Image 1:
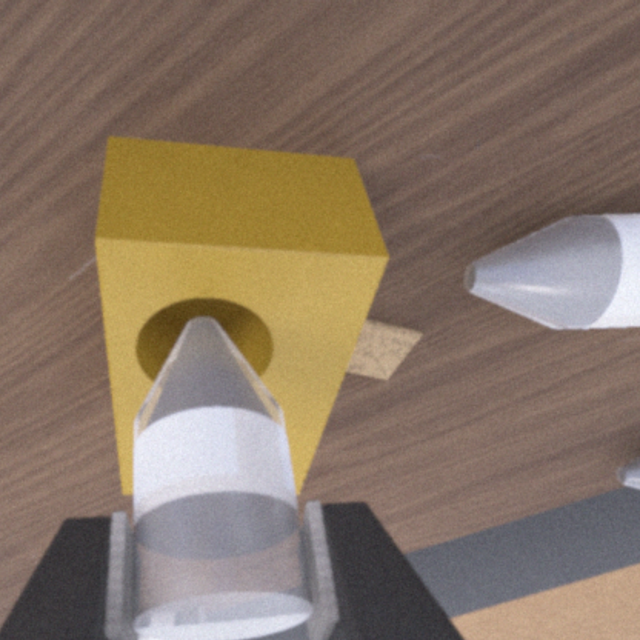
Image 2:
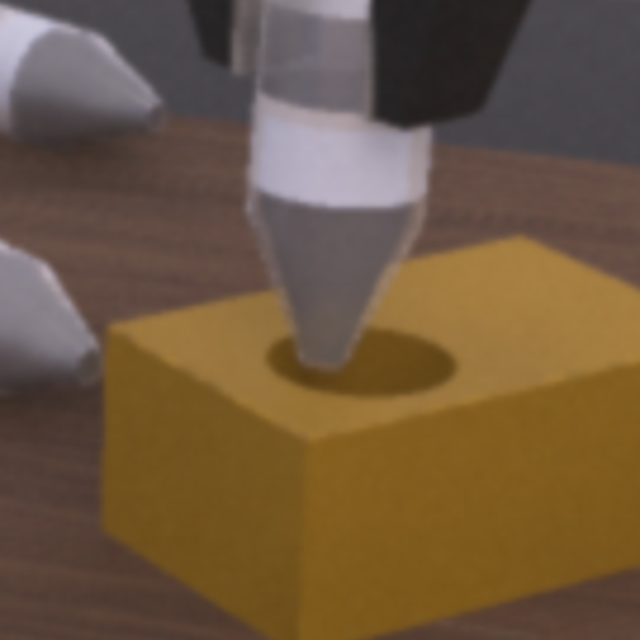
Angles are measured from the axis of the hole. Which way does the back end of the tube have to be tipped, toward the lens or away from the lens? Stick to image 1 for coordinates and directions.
Toward the lens
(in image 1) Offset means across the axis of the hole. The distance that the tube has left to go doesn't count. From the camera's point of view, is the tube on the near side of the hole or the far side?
The near side.
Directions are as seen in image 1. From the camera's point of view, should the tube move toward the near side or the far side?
Toward the far side.
